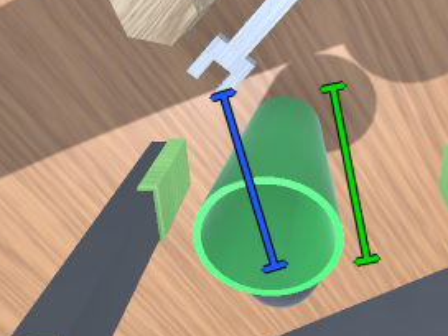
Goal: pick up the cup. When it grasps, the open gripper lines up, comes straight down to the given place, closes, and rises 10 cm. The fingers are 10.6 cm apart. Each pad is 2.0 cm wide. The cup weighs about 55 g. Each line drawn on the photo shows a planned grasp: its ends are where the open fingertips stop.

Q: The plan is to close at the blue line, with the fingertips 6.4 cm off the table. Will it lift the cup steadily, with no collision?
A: Yes.
